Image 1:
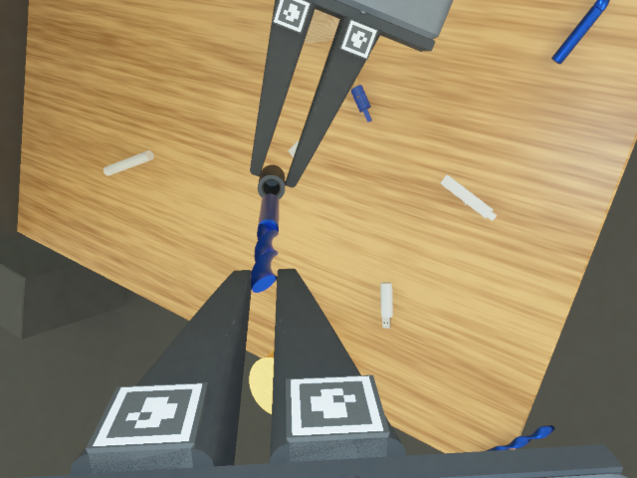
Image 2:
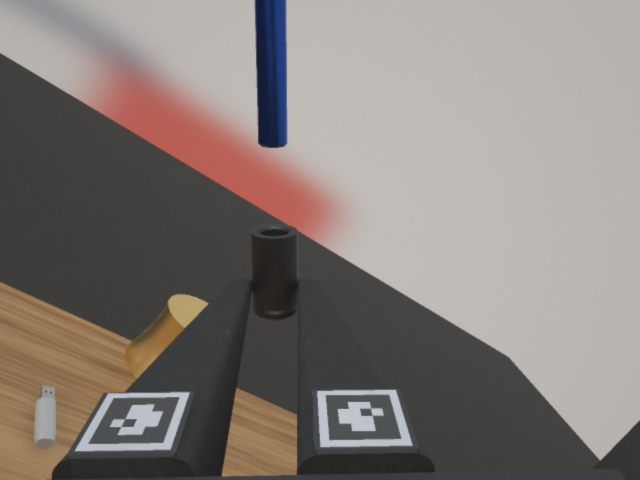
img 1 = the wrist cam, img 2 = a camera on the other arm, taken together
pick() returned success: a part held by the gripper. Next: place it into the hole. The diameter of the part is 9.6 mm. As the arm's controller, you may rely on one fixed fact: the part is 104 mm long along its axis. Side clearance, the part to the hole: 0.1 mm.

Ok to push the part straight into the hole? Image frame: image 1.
Yes. It's lined up and straight, so guide it straight in.
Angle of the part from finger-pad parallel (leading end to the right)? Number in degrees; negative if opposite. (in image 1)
0
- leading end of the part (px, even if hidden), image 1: [270, 202]
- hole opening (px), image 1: [271, 188]
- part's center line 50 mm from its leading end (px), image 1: [267, 232]
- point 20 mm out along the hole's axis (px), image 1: [270, 197]
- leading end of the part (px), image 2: [272, 146]
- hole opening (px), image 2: [274, 230]
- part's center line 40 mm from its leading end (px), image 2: [270, 13]
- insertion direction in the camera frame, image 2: [-0.01, 0.95, 0.33]
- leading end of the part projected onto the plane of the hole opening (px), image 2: [274, 230]
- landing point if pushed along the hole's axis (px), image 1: [271, 188]
